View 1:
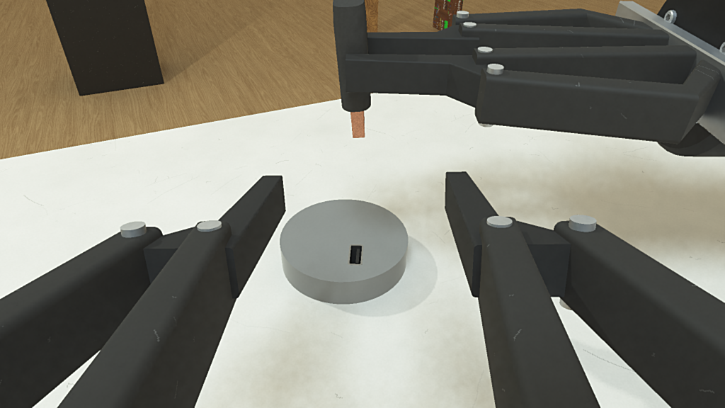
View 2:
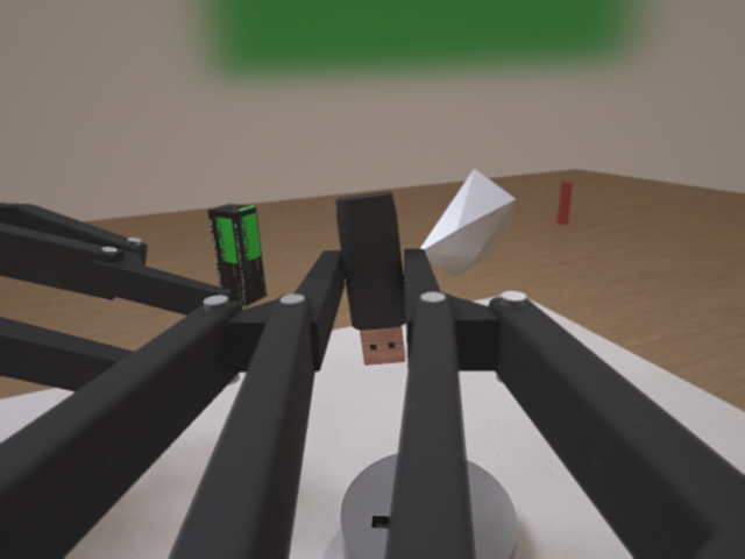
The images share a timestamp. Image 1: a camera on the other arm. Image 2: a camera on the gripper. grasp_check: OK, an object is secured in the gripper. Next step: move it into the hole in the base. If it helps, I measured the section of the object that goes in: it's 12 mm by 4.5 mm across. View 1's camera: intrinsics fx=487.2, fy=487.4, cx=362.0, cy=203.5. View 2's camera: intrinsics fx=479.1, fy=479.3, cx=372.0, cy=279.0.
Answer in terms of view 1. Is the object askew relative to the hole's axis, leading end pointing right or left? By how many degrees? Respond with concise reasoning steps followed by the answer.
Leading end at (358, 129)
30 mm back along its center line: (352, 53)
If it were straight, that would be at (359, 50)
The difference has a component of 6.5 px left
At about 2.94 px/mm, that's 6.5 / 2.94 = 2.2 mm
Its tail end leans asin(2.2 / 30) = 4° that way, so its leading end points right
Answer: Right, 4°
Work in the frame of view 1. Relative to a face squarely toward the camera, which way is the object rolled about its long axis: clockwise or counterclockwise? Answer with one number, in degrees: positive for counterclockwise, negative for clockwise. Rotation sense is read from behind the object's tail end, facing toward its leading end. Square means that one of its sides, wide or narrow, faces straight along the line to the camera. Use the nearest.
-3
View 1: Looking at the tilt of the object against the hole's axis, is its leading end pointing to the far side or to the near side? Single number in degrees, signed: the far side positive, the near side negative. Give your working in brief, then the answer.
Leading end at (358, 129)
30 mm back along its center line: (352, 53)
If it were straight, that would be at (359, 50)
The difference has a component of 2.7 px to the near side
At about 0.99 px/mm, that's 2.7 / 0.99 = 2.7 mm
Its tail end leans asin(2.7 / 30) = 5° that way, so its leading end points to the far side
Answer: 5
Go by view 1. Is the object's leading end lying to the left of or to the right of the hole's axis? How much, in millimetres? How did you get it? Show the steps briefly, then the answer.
Leading end at (358, 129), hole at (355, 254)
Gap along the axis ≈ 63.3 mm
Pushed straight in, it lands at (358, 254)
Its miss has a component of 2.3 px right
Scale that way ≈ 2.2 px/mm
Offset = 2.3 / 2.2 = 1.0 mm
Answer: Right, 1.0 mm
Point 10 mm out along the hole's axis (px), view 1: (355, 237)
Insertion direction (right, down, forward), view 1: [-0.01, 0.81, 0.59]
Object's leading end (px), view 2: (385, 360)
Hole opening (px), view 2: (390, 522)
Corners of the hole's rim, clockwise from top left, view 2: (372, 515), (408, 517), (408, 529), (371, 527)
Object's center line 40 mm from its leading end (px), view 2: (367, 226)
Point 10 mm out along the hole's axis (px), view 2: (389, 499)
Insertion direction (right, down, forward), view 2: [0.04, 0.94, 0.35]
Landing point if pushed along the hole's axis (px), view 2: (389, 525)
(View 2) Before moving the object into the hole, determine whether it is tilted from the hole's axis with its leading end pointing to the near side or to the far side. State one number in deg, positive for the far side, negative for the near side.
-4
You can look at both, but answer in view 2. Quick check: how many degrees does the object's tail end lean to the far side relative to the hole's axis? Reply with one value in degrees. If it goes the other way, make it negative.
4
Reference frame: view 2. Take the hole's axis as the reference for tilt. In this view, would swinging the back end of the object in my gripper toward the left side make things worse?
Yes
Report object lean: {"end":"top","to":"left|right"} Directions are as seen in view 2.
{"end":"top","to":"left"}
